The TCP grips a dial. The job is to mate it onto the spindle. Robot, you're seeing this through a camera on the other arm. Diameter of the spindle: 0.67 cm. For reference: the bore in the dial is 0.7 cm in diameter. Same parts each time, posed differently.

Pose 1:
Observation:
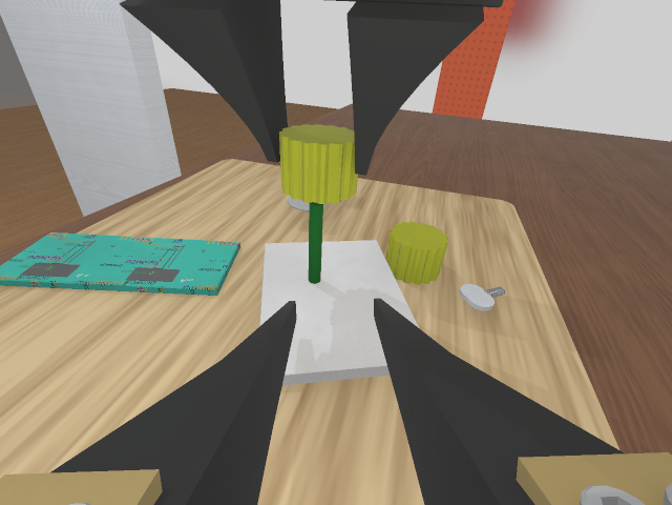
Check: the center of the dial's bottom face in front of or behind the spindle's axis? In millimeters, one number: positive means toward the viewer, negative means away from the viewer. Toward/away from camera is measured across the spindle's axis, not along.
0
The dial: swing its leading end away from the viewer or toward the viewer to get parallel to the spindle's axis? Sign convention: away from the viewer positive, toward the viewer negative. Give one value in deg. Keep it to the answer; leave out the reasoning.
0.0
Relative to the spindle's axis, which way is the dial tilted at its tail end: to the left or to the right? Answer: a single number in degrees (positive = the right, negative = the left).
0.0
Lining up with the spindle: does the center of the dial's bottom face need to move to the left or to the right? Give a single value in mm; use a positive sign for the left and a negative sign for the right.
1

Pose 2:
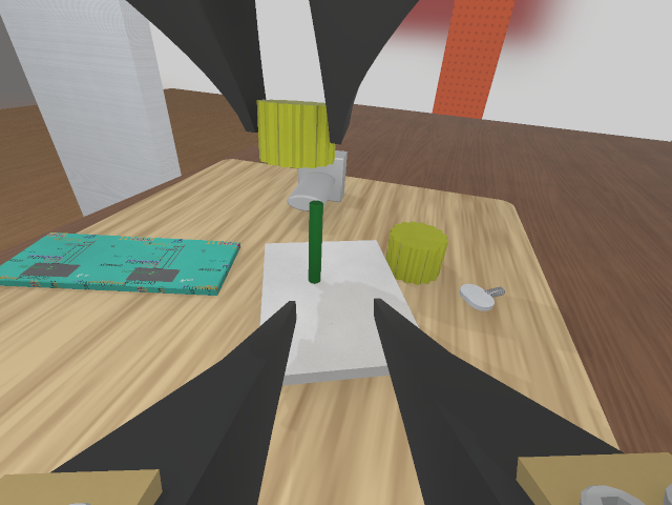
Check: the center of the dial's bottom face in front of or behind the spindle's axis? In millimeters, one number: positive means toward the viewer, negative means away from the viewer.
-9
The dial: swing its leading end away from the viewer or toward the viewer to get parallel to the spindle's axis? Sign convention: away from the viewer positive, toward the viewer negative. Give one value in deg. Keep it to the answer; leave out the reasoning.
6.0
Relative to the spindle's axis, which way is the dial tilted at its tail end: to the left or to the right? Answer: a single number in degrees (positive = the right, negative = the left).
0.7
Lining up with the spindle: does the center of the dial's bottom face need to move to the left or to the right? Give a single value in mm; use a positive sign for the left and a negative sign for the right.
-9

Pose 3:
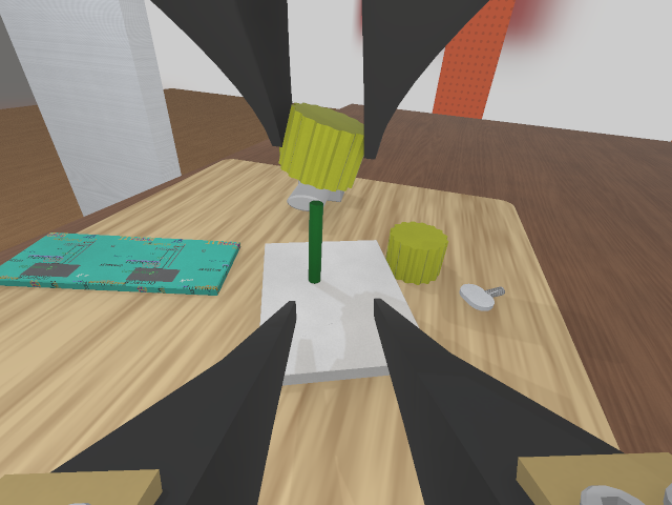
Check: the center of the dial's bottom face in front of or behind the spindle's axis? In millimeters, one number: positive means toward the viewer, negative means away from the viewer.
0
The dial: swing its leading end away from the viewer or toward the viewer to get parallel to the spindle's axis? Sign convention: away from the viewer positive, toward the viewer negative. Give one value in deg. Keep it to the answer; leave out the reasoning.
-1.7
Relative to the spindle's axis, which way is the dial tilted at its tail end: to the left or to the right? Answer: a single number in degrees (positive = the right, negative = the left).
14.4
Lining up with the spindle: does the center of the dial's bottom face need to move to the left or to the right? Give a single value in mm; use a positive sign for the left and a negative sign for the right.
0

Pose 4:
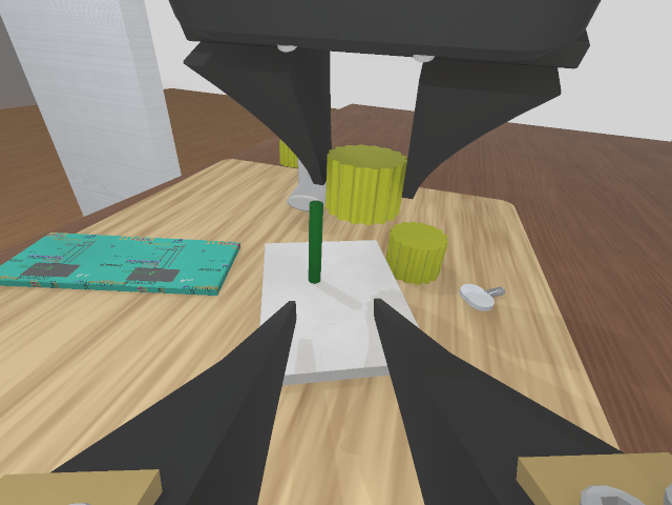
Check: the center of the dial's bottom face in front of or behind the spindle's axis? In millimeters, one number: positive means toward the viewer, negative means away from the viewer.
2
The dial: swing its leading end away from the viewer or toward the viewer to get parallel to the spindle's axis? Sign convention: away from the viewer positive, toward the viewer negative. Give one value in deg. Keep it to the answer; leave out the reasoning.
0.0
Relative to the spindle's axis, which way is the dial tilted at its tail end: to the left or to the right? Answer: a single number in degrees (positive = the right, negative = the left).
0.0
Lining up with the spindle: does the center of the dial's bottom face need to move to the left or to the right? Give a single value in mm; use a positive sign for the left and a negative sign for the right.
21

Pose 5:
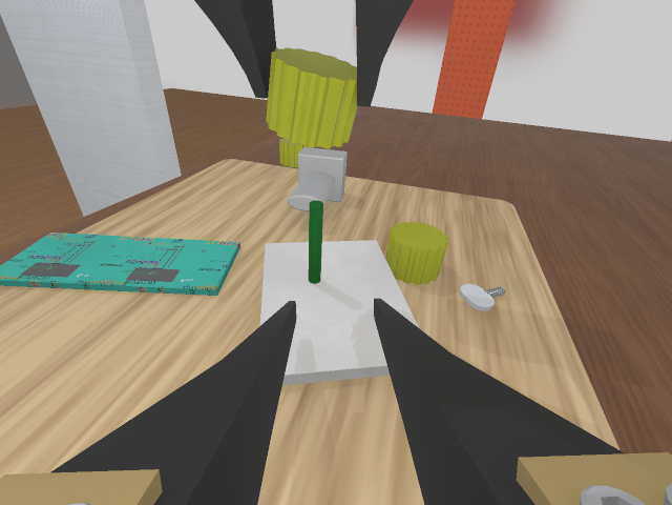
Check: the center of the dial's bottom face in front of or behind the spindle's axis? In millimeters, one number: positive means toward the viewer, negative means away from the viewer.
2
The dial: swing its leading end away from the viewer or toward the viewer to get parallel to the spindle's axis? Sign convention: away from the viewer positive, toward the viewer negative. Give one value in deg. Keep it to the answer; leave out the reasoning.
-9.3
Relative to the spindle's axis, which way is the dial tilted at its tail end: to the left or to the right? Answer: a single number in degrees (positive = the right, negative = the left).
9.3
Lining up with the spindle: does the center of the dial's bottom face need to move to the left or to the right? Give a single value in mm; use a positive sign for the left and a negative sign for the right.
-4

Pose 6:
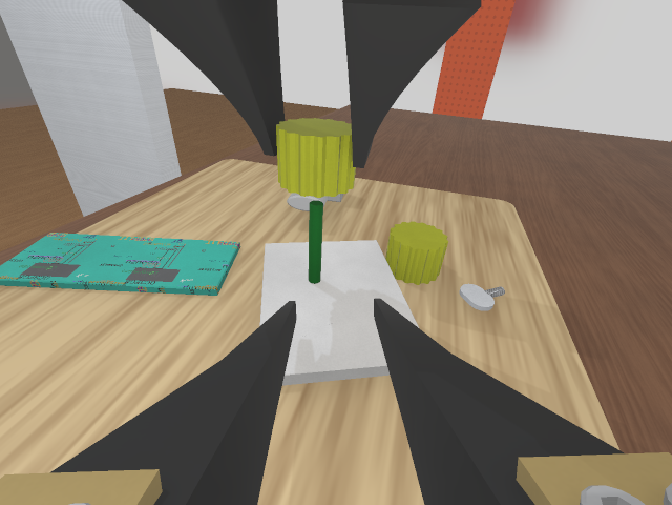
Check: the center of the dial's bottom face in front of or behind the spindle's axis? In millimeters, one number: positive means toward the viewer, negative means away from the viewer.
0
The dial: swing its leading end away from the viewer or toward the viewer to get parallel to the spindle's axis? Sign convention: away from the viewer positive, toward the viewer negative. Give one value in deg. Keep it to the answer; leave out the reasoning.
0.0
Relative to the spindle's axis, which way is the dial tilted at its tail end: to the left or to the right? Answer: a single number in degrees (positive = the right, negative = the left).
0.0
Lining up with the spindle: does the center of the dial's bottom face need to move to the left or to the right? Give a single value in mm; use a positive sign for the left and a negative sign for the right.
0

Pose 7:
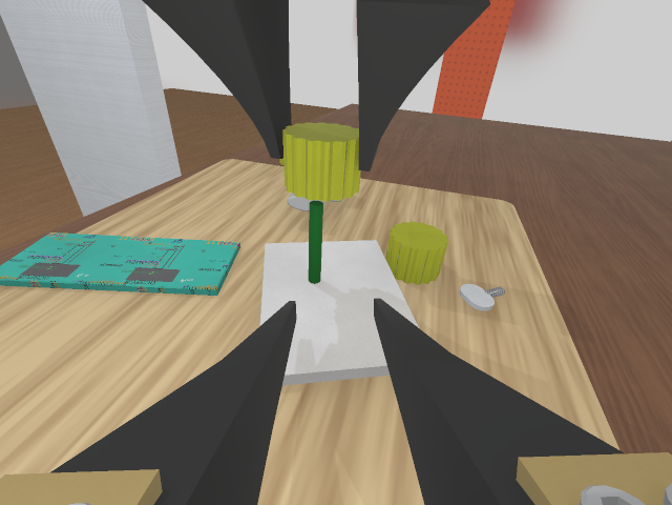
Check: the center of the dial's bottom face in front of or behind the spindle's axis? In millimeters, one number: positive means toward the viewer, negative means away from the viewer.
0
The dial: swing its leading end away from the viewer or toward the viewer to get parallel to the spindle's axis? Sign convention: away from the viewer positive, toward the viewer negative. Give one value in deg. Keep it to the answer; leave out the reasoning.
0.0
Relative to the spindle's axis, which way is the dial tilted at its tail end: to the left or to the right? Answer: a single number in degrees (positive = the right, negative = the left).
0.0
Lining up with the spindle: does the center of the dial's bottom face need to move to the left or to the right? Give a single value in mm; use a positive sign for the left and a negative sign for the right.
3

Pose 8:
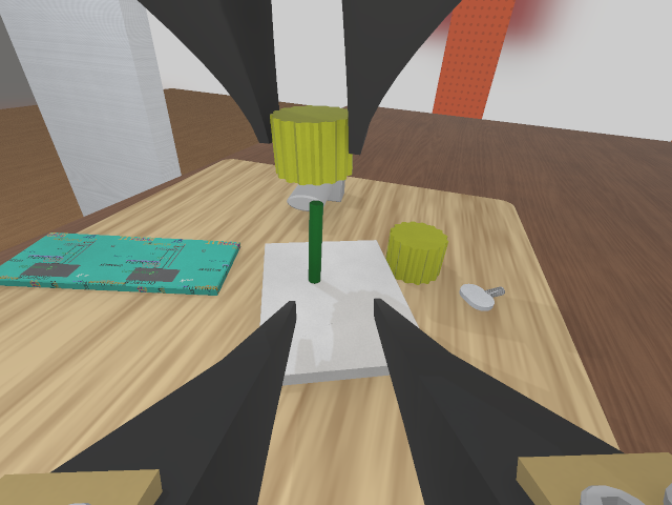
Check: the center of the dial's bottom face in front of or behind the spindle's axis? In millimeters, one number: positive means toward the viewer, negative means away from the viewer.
-1
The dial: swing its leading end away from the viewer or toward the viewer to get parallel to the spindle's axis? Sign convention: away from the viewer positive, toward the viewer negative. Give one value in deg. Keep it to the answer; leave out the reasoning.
-1.1
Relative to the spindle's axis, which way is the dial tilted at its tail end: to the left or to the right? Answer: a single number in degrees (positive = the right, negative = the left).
-3.2
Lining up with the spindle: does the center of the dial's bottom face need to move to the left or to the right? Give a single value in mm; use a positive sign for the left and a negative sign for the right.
-1
